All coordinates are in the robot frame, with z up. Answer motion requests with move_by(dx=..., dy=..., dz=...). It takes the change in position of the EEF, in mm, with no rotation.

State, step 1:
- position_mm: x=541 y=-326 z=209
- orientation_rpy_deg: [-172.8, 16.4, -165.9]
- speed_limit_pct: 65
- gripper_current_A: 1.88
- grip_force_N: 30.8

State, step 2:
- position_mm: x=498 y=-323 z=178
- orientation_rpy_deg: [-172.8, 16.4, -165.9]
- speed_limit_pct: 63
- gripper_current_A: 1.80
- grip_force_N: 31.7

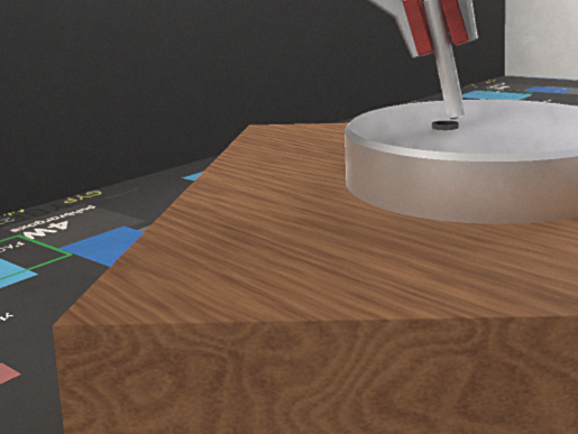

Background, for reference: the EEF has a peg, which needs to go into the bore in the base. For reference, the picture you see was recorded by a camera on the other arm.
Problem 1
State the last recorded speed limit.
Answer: 63%
